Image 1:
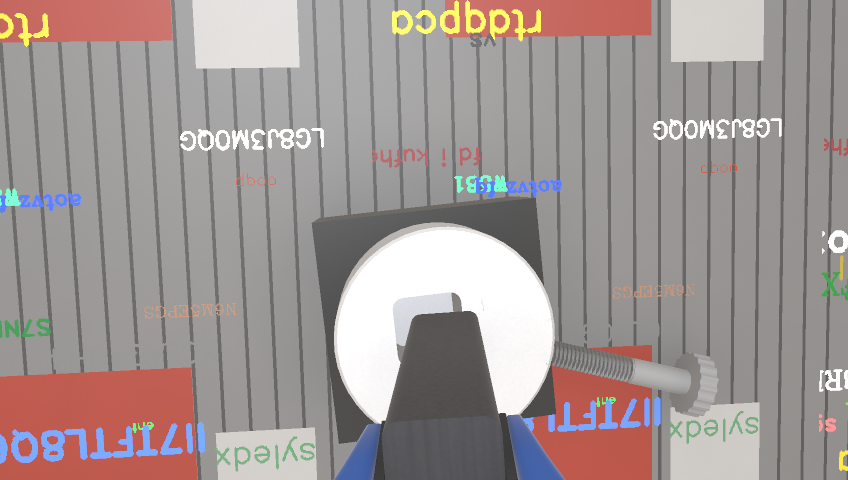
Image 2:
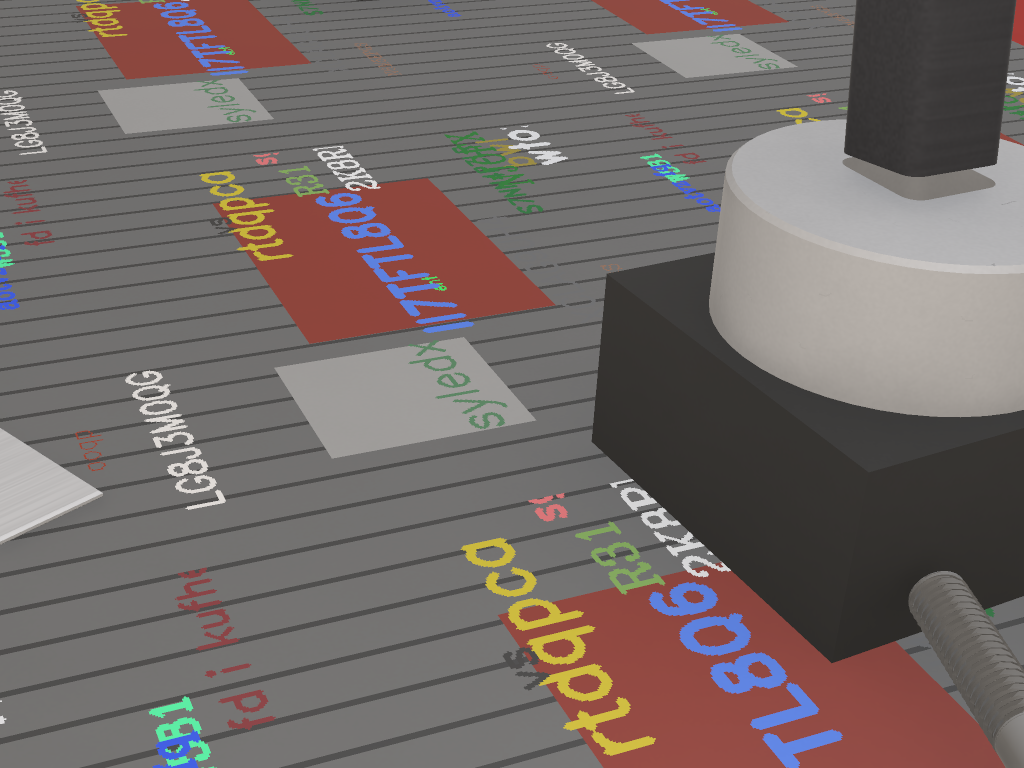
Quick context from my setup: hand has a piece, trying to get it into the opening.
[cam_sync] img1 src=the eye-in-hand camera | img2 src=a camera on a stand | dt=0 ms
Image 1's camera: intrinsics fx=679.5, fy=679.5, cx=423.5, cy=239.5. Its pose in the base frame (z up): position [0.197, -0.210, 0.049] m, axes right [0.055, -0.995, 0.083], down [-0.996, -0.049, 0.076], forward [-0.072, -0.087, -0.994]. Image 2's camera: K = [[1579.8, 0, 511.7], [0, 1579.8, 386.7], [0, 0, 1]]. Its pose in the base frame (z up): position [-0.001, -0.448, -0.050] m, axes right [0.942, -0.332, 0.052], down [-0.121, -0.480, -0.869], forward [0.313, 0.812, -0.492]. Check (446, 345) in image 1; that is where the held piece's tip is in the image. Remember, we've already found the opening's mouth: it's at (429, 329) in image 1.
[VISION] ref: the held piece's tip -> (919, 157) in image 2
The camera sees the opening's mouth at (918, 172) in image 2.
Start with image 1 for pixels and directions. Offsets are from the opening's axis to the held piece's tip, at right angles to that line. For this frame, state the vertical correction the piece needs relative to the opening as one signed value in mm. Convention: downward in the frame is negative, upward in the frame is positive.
+3.9 mm

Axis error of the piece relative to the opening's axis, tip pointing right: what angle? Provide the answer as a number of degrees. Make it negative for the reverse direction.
7

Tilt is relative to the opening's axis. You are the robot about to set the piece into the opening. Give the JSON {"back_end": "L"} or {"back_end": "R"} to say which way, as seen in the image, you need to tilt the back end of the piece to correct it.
{"back_end": "R"}

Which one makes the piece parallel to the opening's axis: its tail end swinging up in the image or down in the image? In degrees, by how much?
Up, 1°
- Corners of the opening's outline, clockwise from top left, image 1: (391, 299), (460, 290), (467, 358), (399, 367)
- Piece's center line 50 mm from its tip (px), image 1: (445, 401)
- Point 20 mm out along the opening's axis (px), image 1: (436, 344)
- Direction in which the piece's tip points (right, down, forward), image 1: [0.04, -0.09, 1.00]
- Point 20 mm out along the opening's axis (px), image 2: (939, 60)
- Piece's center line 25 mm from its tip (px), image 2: (934, 7)
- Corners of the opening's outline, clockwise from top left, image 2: (834, 160), (923, 145), (1003, 185), (912, 202)
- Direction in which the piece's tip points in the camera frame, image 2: [0.01, 0.92, 0.40]
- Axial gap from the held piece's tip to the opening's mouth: 4.9 mm
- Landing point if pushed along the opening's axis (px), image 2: (914, 184)
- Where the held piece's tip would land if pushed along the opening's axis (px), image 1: (444, 341)

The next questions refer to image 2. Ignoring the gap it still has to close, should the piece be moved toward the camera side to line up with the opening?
No
